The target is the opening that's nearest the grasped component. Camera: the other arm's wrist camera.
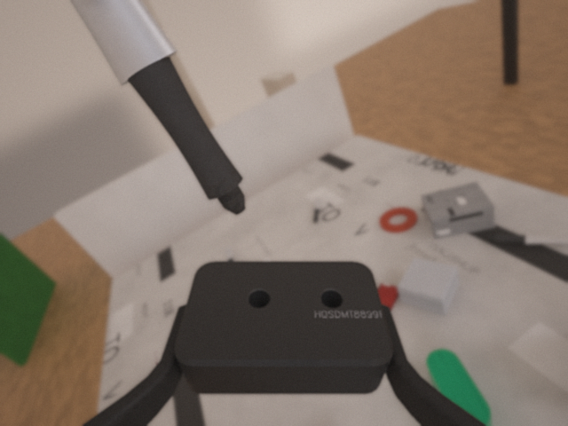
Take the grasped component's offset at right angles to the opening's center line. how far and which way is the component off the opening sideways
2.4 mm left
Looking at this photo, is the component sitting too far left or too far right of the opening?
It's sitting too far left.
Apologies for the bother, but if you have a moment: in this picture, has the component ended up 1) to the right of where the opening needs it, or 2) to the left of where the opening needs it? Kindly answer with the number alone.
2
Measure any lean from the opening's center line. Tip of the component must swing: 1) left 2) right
1
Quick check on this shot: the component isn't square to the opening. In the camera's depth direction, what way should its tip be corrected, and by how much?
Away from the camera, 16°
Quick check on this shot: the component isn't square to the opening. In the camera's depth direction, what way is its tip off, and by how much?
Toward the camera, 16°
